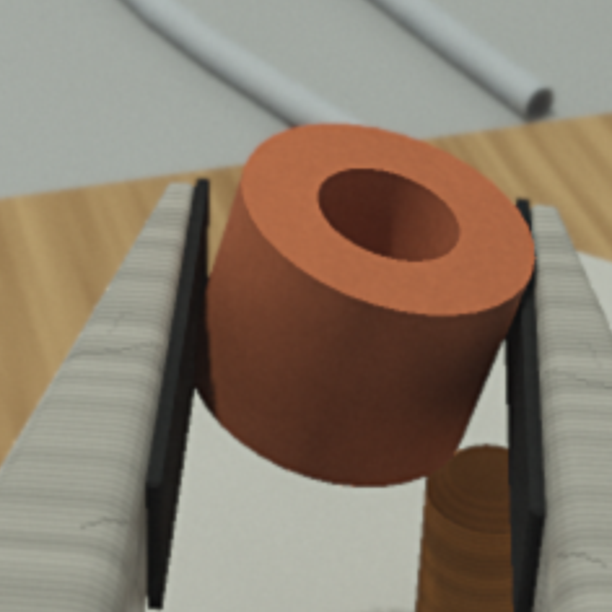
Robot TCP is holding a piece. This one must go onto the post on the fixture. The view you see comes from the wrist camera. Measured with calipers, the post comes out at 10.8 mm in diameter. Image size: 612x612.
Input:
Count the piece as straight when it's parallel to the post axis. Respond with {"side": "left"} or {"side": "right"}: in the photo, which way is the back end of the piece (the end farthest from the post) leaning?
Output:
{"side": "right"}
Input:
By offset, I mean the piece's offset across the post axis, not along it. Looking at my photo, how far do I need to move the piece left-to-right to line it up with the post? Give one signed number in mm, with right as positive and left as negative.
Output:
+14 mm
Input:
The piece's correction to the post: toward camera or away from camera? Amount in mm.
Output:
Away from camera, 5 mm.
